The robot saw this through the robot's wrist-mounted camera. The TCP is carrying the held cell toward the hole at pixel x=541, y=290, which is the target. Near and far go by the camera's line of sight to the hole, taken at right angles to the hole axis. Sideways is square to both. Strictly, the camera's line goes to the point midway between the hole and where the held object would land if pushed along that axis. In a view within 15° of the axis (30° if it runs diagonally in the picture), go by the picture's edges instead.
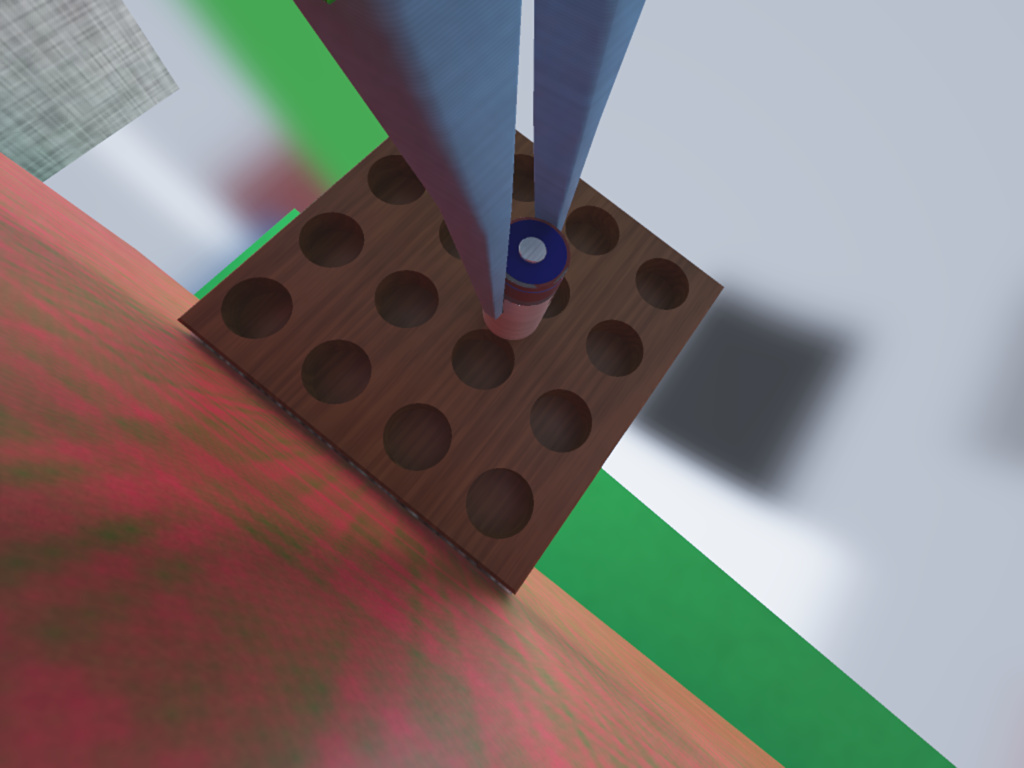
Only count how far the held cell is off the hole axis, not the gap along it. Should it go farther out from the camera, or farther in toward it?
Farther out from the camera, 16.0 mm.
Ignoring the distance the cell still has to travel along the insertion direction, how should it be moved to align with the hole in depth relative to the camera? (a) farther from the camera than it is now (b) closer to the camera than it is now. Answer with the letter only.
a
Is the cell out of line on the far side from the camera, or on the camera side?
On the camera side, 16.0 mm.
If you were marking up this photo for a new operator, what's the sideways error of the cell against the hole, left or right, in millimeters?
Left, 8.7 mm
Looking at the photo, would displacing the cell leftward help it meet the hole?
No
